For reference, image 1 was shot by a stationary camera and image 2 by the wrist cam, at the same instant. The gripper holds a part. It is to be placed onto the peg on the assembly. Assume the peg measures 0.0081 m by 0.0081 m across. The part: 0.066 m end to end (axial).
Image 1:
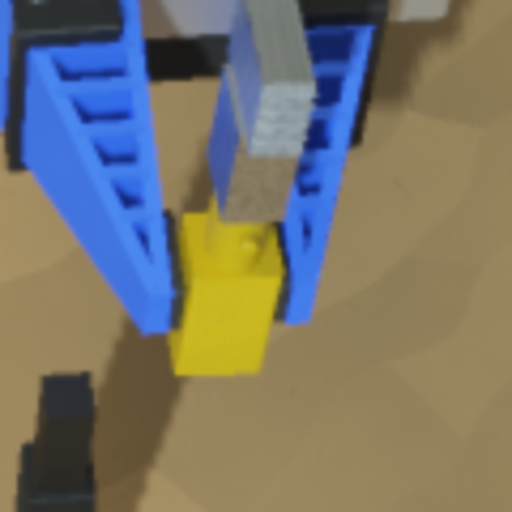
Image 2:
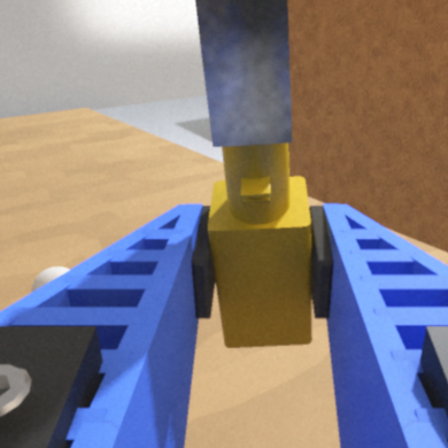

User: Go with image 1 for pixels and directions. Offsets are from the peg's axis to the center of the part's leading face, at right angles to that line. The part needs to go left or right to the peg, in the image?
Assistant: Left
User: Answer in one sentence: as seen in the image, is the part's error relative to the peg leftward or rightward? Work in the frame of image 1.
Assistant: Its error is rightward.
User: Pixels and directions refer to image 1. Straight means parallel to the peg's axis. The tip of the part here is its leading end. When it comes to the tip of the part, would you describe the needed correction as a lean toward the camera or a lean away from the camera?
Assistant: Away
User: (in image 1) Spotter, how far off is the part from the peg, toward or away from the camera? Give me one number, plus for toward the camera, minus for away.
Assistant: -6.5 mm
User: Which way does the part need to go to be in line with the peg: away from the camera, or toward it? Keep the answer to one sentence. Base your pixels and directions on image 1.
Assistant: It needs to go toward the camera.
